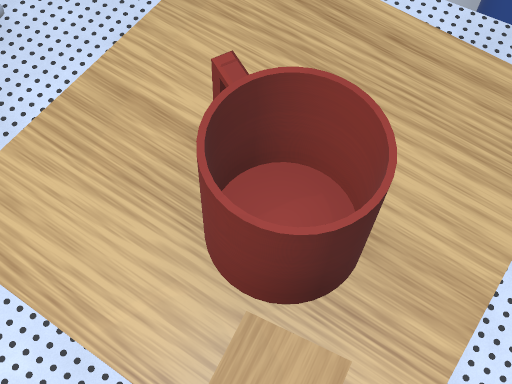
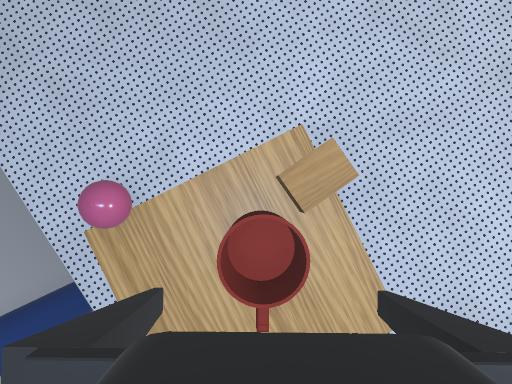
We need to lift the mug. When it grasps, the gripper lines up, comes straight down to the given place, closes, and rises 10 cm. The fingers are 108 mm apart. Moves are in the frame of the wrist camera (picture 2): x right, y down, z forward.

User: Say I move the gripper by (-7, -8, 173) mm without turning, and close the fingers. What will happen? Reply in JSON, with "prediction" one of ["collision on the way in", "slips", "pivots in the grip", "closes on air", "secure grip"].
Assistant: {"prediction": "secure grip"}
